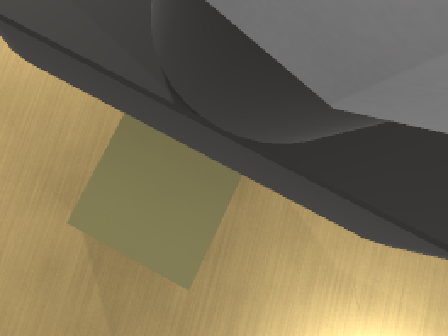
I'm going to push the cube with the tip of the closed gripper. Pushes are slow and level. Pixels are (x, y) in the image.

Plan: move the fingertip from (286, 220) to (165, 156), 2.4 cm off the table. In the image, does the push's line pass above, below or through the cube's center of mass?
Above it

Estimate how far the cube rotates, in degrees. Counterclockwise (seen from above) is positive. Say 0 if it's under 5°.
23
